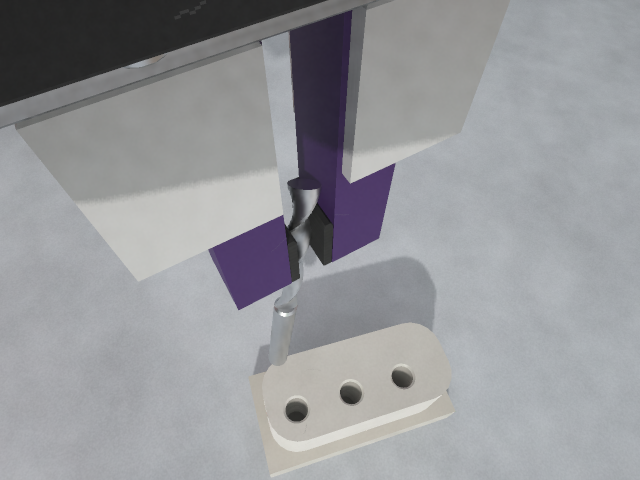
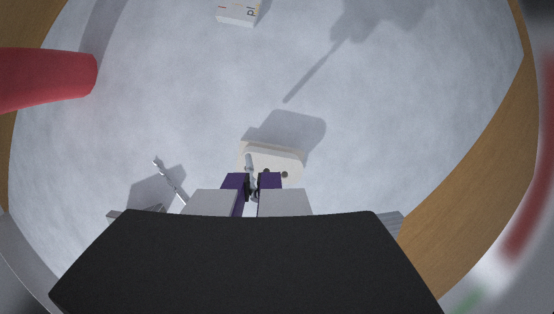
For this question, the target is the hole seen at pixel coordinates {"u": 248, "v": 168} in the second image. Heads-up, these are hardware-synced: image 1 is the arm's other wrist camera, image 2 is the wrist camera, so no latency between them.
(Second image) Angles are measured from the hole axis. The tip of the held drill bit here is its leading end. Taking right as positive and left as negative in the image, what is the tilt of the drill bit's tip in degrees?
-5°

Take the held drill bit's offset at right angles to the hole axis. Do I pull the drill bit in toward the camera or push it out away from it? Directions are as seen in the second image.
Push it out away from the camera, 15.8 mm.

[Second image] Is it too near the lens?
Yes

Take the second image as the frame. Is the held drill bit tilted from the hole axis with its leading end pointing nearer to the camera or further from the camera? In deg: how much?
further, 1 deg
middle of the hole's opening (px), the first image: [296, 409]
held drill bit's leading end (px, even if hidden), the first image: [277, 357]
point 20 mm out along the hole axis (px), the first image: [297, 393]
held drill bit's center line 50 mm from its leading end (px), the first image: [289, 279]
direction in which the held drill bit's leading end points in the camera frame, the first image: [-0.13, 0.59, 0.80]
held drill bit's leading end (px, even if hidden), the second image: [248, 156]
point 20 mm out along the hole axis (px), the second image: [247, 176]
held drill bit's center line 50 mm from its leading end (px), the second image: [251, 177]
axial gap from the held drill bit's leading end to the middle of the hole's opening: 8.4 mm
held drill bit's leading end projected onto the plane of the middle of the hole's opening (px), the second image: [248, 153]
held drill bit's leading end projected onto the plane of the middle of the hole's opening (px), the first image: [278, 365]

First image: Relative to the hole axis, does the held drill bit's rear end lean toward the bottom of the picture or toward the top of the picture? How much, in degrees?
up, 3 deg

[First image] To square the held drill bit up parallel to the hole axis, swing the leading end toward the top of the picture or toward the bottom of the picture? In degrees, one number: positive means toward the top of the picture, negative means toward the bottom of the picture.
3
